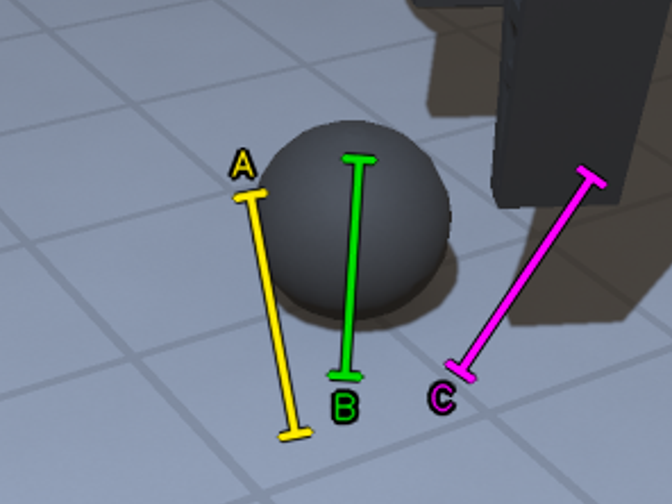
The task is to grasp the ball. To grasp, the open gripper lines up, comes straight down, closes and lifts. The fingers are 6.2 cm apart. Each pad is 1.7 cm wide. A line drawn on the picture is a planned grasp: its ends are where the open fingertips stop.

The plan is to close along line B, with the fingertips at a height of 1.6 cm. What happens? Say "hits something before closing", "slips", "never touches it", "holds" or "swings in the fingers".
holds
